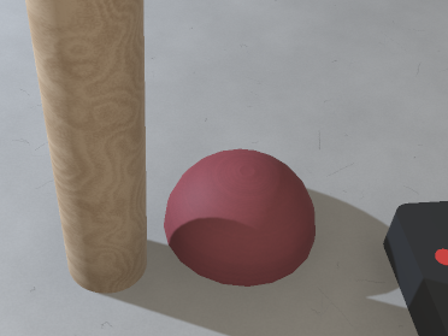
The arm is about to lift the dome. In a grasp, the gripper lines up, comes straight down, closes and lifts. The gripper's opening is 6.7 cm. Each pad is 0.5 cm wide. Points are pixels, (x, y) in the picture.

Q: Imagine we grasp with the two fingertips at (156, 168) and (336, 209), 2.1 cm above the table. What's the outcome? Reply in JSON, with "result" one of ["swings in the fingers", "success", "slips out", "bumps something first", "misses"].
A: {"result": "slips out"}
